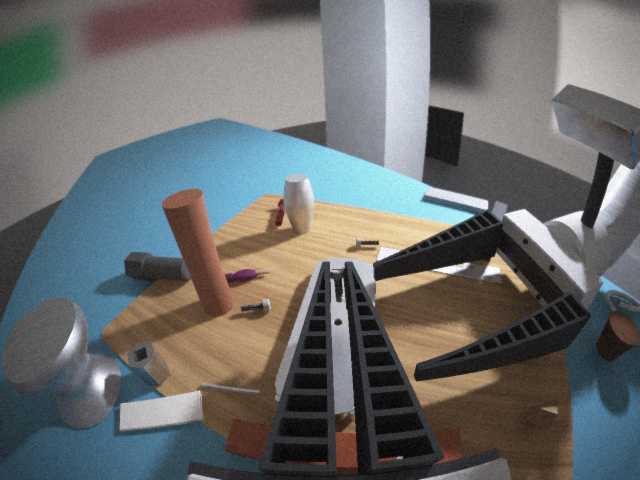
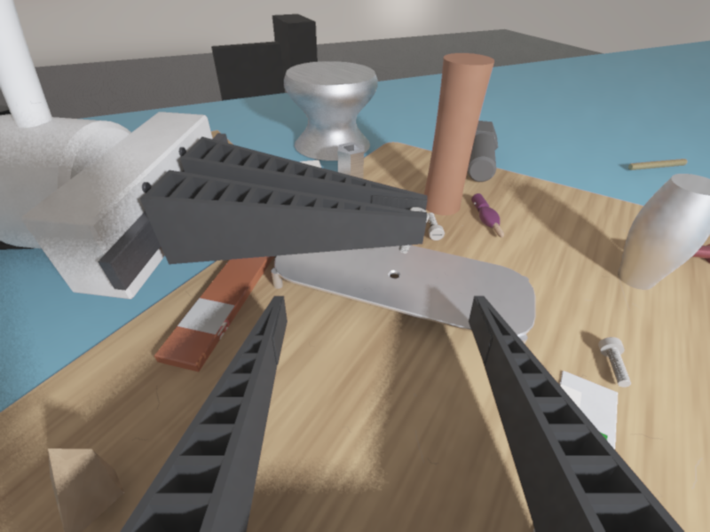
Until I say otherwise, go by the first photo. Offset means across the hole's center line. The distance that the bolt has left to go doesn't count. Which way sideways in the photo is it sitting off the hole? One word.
right
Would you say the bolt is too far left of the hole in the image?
No
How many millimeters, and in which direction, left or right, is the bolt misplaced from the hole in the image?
1 mm, right
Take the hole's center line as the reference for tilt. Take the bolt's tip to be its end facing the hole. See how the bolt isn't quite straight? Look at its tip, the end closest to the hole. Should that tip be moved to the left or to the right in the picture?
Left
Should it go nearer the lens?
Yes
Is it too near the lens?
No
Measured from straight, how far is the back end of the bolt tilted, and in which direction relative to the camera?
14°, away from the camera
